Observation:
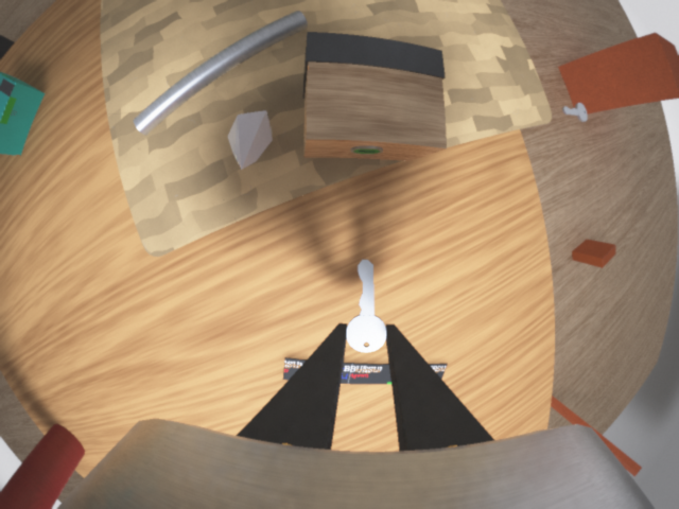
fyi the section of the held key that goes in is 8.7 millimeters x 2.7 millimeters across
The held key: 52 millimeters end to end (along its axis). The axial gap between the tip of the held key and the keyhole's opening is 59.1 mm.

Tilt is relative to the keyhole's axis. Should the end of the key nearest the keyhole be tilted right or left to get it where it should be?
right
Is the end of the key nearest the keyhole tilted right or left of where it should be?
left
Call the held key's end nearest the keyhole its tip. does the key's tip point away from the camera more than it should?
yes
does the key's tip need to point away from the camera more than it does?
no
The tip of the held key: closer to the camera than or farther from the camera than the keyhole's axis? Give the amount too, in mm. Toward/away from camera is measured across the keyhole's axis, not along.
Hard to tell from this view: probably between 8.0 mm closer and 6.0 mm farther. A closer look or another angle would help.
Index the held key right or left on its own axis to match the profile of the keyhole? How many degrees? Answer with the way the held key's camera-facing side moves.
Hard to tell from this view: probably between 6.0 degrees left and 25.0 degrees right. I'd look again from closer, or from another side.
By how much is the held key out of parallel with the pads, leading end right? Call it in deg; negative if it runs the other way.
-2.3
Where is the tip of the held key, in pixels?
(365, 259)
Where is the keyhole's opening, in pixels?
(366, 151)
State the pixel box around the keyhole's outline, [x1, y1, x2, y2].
[358, 150, 375, 152]
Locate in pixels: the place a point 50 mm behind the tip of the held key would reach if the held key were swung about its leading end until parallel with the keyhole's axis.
(363, 342)
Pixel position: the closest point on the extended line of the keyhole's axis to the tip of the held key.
(366, 257)
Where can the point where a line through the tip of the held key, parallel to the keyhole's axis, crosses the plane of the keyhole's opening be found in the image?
(365, 149)
